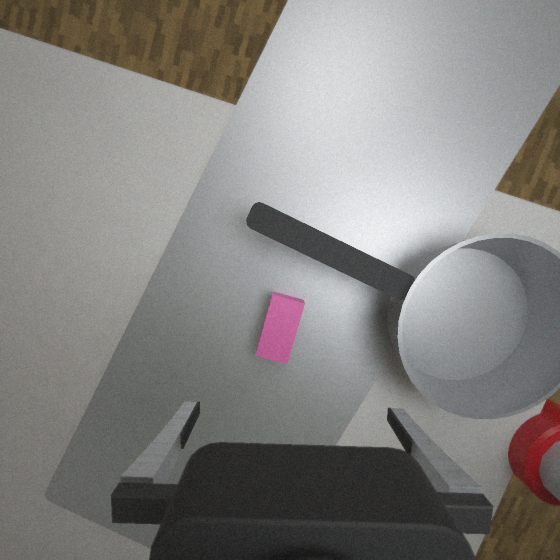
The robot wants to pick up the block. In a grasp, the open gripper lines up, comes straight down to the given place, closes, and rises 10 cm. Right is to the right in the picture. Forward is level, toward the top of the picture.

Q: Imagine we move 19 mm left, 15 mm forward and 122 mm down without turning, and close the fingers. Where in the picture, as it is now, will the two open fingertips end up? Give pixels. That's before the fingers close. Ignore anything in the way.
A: [214, 320] and [320, 323]

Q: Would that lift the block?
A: Yes.
